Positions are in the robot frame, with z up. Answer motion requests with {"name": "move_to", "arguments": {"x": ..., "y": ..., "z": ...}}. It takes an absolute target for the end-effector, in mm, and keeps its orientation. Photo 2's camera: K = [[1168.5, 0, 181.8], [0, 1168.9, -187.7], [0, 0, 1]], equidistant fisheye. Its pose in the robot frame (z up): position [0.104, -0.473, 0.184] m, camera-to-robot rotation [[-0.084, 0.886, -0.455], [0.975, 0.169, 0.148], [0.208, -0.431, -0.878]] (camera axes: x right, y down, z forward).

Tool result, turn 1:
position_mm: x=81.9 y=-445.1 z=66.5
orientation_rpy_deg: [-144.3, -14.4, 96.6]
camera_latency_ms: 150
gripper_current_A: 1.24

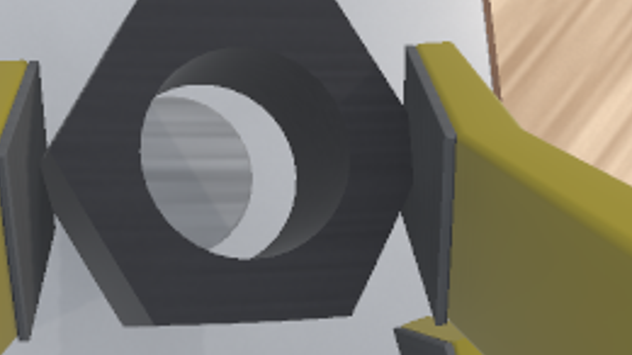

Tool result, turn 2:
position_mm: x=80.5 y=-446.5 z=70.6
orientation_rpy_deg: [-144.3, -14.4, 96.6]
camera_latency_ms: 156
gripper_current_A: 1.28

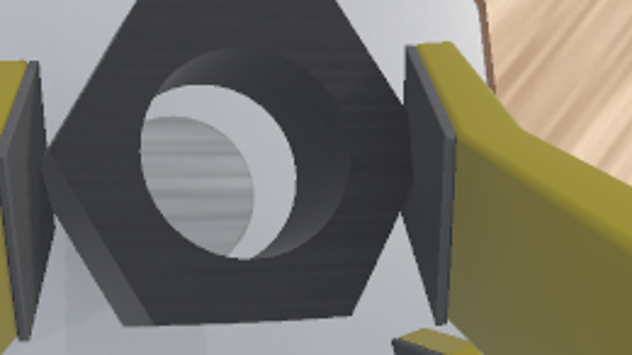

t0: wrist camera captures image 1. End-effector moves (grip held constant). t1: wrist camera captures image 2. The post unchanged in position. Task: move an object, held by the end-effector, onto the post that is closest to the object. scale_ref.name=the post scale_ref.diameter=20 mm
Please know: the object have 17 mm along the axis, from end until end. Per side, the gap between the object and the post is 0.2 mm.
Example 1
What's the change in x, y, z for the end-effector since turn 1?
x=-1.4 y=-1.4 z=4.1

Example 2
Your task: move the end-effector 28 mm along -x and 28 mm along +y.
{"name": "move_to", "arguments": {"x": 52.5, "y": -418.5, "z": 70.6}}
